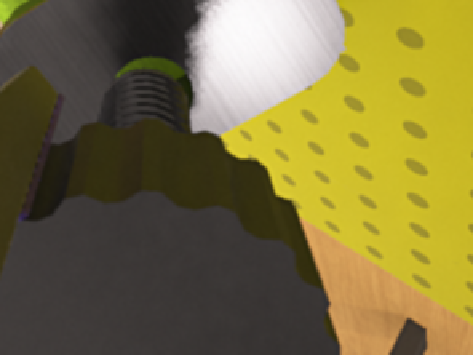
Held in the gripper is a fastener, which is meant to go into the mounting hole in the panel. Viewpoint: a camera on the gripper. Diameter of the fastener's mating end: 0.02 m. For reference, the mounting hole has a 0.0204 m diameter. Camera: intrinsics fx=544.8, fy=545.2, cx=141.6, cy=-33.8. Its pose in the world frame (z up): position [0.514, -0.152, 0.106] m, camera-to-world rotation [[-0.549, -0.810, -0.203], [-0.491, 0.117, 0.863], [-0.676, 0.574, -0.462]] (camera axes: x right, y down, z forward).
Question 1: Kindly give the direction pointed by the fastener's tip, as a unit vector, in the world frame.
[0.01, 0.79, -0.62]
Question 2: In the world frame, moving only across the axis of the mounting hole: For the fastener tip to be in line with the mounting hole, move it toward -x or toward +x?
-x
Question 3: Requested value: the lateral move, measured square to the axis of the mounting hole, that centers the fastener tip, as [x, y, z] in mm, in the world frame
[-3.9, 0.5, 0.6]
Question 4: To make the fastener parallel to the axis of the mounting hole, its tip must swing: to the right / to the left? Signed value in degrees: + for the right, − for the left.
0
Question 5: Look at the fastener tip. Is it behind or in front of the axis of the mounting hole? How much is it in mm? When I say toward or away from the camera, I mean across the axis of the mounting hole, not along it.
3.7 mm in front
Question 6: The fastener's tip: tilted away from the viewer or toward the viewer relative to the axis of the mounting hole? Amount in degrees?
0°
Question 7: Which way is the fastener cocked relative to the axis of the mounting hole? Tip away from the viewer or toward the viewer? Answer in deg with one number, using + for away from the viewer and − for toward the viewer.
0
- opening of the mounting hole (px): (152, 95)
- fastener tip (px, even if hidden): (145, 106)
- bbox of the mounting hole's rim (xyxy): [111, 57, 193, 131]
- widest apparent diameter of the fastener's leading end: 81 px
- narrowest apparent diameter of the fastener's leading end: 72 px
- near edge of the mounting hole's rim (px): (153, 57)
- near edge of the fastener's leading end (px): (146, 69)
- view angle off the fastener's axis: 30°
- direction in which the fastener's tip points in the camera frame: [0.03, -0.27, 0.96]
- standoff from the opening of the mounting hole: 12.0 mm
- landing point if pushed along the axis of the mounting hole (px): (146, 81)
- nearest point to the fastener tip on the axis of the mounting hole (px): (151, 121)
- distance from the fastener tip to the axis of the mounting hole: 4.0 mm
